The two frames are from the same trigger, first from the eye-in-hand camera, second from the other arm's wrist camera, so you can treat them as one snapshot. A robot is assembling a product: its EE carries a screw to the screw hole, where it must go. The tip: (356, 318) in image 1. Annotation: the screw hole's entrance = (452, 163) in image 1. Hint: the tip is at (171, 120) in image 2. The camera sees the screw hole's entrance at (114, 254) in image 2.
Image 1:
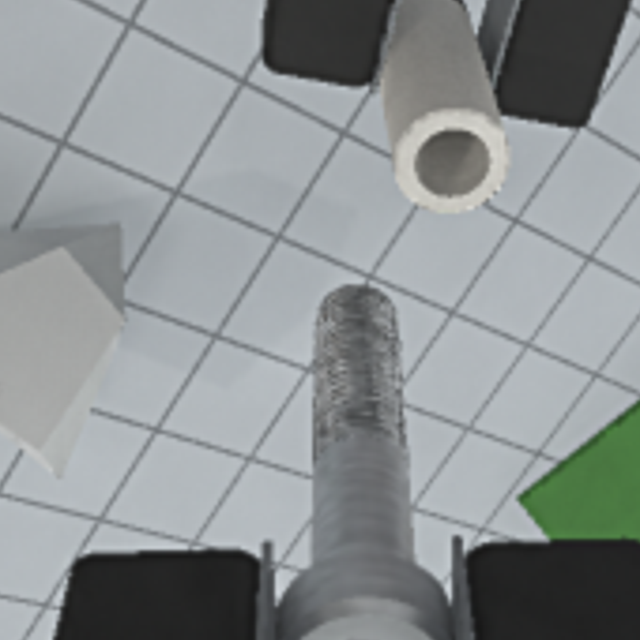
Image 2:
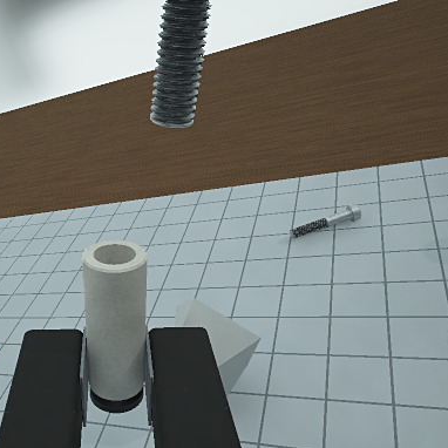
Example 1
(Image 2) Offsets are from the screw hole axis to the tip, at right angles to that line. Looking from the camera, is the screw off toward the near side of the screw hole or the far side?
Far side
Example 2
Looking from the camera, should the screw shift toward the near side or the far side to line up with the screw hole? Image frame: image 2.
Near side
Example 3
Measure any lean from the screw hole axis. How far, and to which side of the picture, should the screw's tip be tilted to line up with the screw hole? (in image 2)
4° to the right
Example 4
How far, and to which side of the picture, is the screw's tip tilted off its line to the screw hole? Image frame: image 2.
4° to the left
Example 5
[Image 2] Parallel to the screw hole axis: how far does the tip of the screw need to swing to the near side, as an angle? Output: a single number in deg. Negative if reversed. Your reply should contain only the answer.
5
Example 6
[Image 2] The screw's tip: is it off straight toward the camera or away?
Away, by 5°.
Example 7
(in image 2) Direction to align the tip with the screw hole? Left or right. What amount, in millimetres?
left, 10 mm
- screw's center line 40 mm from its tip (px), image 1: (363, 574)
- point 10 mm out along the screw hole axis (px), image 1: (463, 210)
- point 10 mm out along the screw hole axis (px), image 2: (113, 205)
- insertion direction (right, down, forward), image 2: [0.01, 0.85, 0.53]
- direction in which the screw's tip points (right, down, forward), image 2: [-0.06, 0.80, 0.60]
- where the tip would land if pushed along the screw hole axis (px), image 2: (165, 237)
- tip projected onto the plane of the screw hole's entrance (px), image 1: (343, 200)
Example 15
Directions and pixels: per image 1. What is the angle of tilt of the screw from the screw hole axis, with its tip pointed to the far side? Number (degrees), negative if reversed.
6
